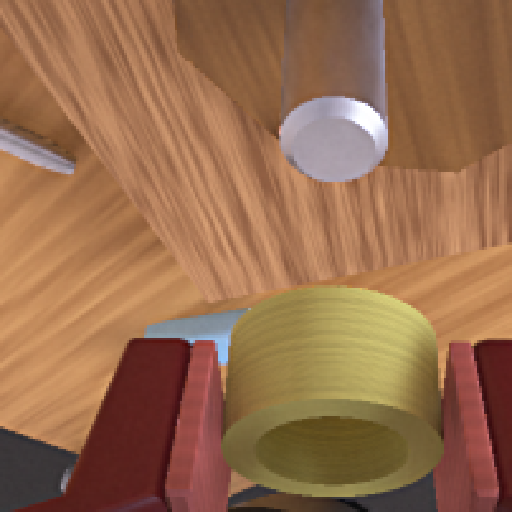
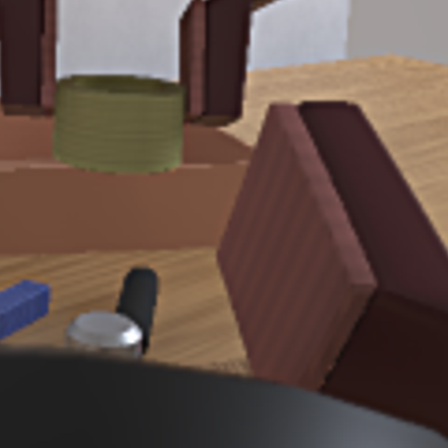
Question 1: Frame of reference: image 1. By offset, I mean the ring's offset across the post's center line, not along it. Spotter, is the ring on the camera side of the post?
Yes
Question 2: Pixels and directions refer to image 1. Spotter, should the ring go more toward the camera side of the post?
No
